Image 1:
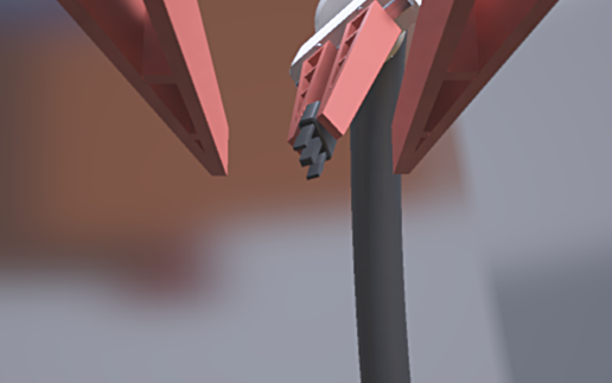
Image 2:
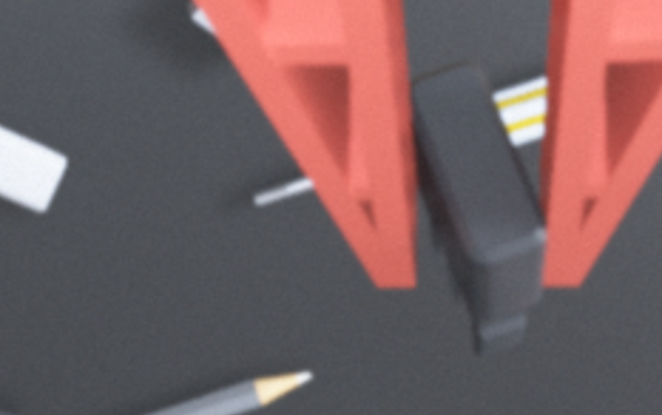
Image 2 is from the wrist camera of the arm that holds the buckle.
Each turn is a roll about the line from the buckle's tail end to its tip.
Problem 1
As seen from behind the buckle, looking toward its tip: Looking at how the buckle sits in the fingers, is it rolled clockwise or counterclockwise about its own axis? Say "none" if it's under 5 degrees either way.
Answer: counterclockwise
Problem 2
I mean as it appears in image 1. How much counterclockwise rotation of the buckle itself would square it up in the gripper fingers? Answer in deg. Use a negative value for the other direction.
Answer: 20.7
